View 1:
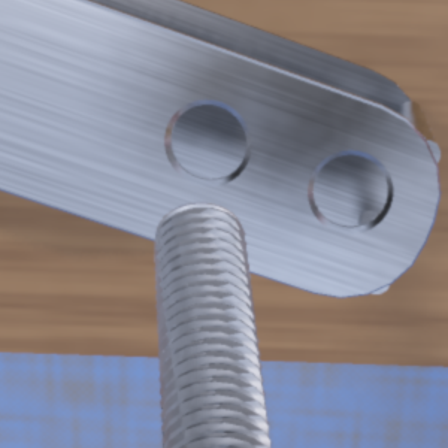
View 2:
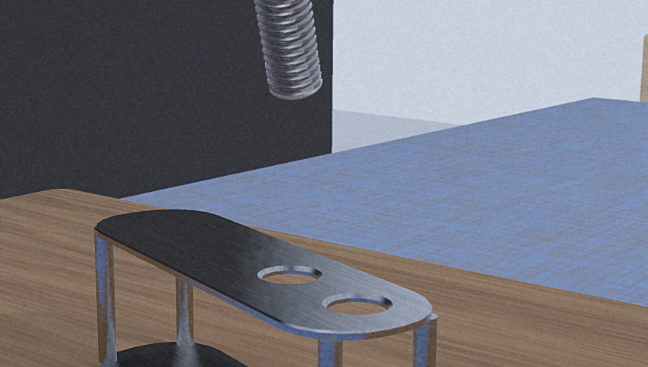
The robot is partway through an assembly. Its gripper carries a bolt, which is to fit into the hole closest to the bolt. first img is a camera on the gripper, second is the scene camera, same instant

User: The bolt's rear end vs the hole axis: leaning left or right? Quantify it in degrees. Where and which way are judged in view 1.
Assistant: Right, 8°
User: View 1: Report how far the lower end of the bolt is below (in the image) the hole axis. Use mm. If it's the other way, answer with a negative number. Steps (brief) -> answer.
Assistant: Leading end at (199, 235), hole at (208, 143)
Gap along the axis ≈ 43.4 mm
Pushed straight in, it lands at (229, 160)
Its miss has a component of 16.1 px down in the image
Scale that way ≈ 5.88 px/mm
Offset = 16.1 / 5.88 = 2.7 mm
Answer: +2.7
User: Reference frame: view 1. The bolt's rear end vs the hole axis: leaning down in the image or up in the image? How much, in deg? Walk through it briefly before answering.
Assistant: Leading end at (199, 235)
30 mm back along its center line: (214, 410)
If it were straight, that would be at (166, 319)
The difference has a component of 102.9 px down in the image
At about 8.44 px/mm, that's 102.9 / 8.44 = 12.2 mm
Its rear end leans asin(12.2 / 30) = 24° that way, so its leading end points up in the image
Answer: Down, 24°
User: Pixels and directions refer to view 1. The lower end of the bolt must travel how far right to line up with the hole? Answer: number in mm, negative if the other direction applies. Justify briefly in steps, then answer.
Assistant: Leading end at (199, 235), hole at (208, 143)
Gap along the axis ≈ 43.4 mm
Pushed straight in, it lands at (229, 160)
Its miss has a component of 20.5 px right
Scale that way ≈ 5.92 px/mm
Offset = 20.5 / 5.92 = 3.5 mm
Answer: -3.5
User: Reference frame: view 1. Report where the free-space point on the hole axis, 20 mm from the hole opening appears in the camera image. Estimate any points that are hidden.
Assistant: (193, 172)
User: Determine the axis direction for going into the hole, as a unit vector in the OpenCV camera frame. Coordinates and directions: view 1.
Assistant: [0.00, -0.39, 0.92]
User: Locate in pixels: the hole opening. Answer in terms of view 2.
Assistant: (289, 274)
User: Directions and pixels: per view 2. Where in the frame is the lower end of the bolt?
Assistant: (295, 86)
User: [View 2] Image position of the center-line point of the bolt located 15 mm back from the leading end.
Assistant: (286, 24)
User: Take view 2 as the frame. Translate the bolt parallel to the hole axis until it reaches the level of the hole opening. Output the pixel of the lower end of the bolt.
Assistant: (294, 279)
